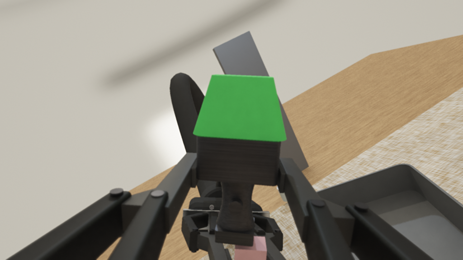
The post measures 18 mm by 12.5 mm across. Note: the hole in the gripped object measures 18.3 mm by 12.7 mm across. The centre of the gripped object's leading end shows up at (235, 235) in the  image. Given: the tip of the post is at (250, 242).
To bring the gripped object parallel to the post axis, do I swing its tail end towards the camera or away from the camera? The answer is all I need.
away
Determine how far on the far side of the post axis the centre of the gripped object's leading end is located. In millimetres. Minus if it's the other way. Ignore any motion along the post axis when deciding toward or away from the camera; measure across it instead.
2.3
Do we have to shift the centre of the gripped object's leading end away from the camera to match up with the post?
no
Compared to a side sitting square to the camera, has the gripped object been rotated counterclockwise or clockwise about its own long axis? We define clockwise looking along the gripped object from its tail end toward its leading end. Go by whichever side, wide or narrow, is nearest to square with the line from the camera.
clockwise
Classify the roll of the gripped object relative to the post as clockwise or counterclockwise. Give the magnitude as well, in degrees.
clockwise, 3.7°
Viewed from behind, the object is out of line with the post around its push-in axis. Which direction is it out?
Clockwise
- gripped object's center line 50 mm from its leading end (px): (238, 157)
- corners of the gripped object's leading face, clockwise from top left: (219, 224), (253, 228), (253, 247), (214, 242)
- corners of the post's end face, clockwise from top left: (235, 234), (264, 236), (266, 251), (234, 249)
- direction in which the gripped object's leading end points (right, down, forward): [-0.04, 0.97, 0.25]
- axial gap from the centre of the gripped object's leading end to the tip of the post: 2.3 mm
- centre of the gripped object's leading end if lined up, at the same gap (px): (250, 239)
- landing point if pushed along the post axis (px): (234, 238)
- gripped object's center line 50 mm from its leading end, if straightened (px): (238, 156)
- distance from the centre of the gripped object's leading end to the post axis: 9.6 mm
